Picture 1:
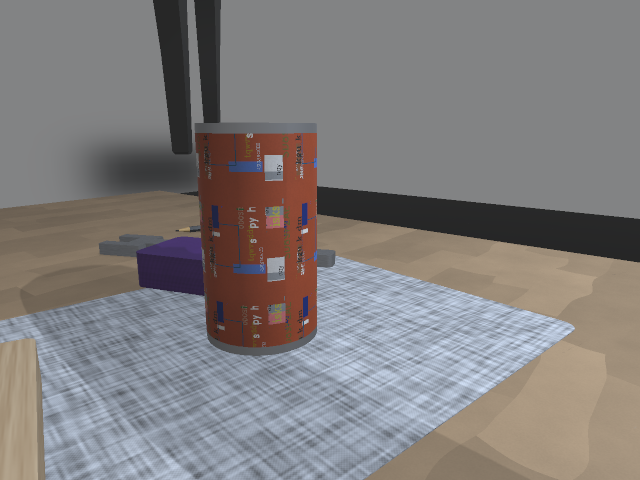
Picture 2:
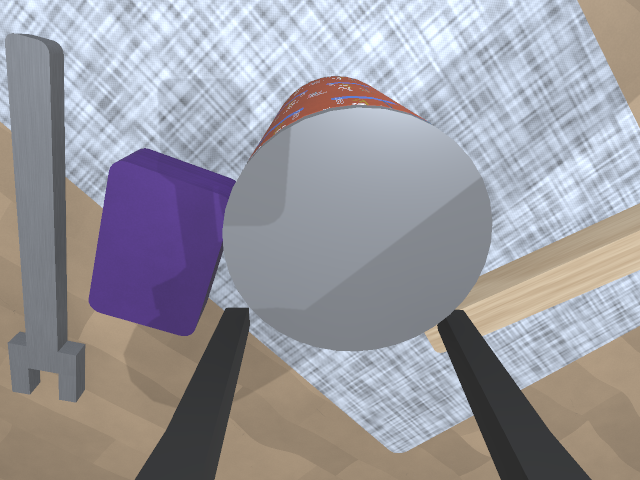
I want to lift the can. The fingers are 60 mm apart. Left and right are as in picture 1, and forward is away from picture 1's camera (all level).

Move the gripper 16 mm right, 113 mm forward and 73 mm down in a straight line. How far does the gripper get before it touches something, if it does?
About 12 mm
